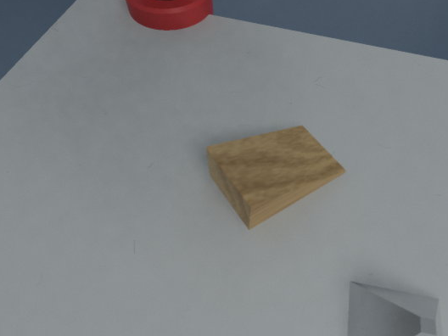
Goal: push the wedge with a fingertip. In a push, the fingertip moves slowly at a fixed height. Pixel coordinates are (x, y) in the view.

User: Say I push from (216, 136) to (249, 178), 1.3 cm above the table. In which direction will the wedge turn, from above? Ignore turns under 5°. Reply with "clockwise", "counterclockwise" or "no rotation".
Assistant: counterclockwise
